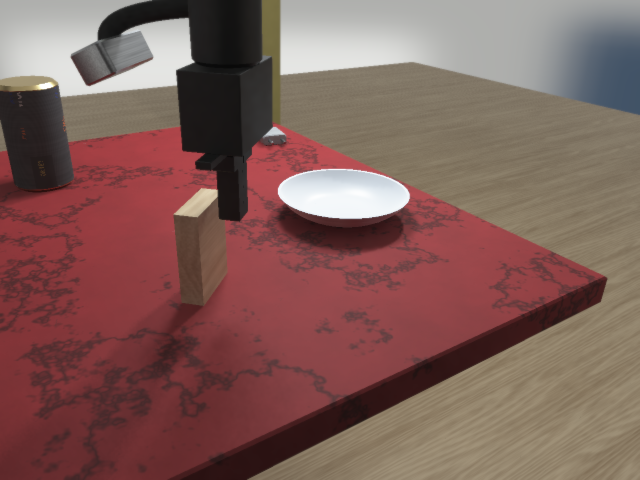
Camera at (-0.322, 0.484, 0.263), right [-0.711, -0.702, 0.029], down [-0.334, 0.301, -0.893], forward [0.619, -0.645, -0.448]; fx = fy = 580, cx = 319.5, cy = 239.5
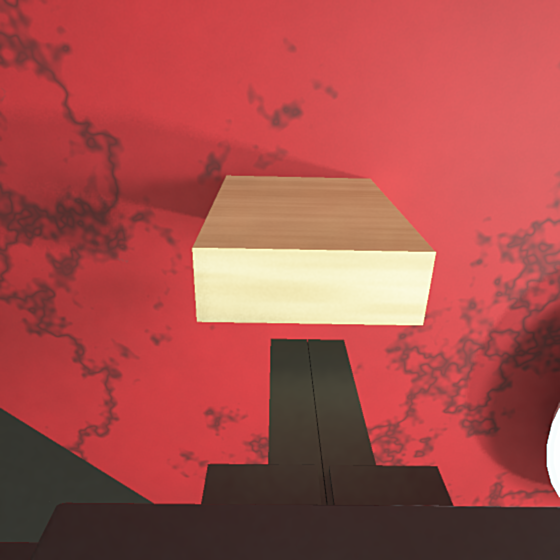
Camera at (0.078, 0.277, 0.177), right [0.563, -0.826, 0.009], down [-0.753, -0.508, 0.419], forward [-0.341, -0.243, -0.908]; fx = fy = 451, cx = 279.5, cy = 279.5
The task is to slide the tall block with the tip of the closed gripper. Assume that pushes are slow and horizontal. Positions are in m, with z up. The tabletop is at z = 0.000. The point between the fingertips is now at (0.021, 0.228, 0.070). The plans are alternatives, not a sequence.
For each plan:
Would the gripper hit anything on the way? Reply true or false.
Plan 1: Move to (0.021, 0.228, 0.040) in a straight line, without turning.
false
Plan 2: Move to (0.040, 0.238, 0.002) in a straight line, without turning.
true
